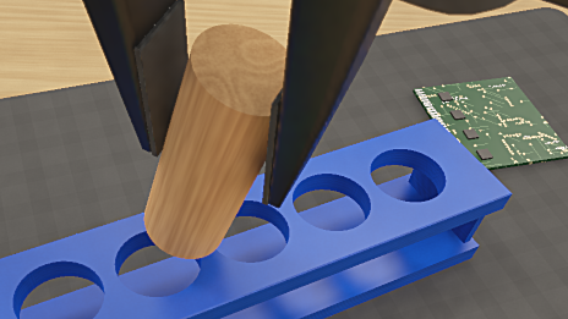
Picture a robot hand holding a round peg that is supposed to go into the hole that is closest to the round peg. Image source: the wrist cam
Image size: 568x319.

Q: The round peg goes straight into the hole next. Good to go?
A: Not yet. Swing the round peg's top 13.6° left and 10.4° farther from the camera, pivoting on its leading end. Move the round peg 9.0 mm left and 5.4 mm closer to the camera. Then slide it straight in.
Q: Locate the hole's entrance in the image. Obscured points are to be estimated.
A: [158, 261]
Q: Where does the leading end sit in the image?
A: [184, 223]
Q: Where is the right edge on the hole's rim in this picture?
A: [201, 259]
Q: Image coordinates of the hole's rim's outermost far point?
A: [156, 229]
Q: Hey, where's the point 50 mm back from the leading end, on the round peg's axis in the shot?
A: [233, 104]
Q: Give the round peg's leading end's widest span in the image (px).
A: 82 px
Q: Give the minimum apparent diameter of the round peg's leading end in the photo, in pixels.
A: 67 px
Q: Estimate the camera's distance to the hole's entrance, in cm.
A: 18.1 cm
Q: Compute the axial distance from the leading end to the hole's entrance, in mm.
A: 11.2 mm
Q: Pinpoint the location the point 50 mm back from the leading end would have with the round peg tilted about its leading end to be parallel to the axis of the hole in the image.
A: [178, 73]
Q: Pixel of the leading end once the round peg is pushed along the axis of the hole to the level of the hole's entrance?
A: [185, 246]
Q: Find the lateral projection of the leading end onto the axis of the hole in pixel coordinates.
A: [155, 238]
